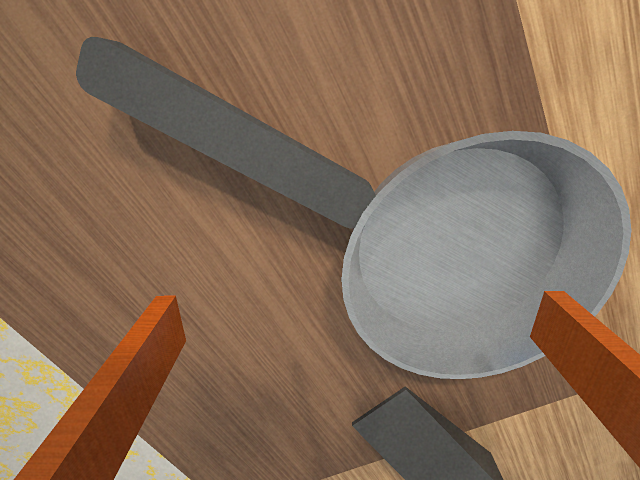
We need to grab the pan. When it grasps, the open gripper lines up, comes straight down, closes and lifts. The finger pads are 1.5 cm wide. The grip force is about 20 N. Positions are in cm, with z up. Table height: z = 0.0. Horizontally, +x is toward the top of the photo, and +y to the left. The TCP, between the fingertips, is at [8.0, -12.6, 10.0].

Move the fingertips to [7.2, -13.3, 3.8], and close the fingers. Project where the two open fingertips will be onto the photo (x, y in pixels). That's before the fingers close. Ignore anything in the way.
[250, 244] and [463, 241]

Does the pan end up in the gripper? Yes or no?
No
